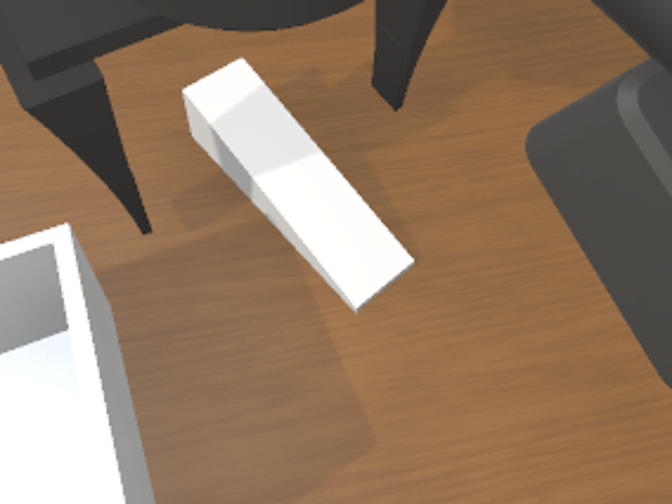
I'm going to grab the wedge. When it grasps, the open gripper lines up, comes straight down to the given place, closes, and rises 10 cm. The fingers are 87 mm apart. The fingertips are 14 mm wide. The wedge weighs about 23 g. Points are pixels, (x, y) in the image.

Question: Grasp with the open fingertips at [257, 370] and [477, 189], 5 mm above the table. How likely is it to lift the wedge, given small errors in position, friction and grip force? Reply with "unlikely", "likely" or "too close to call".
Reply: too close to call
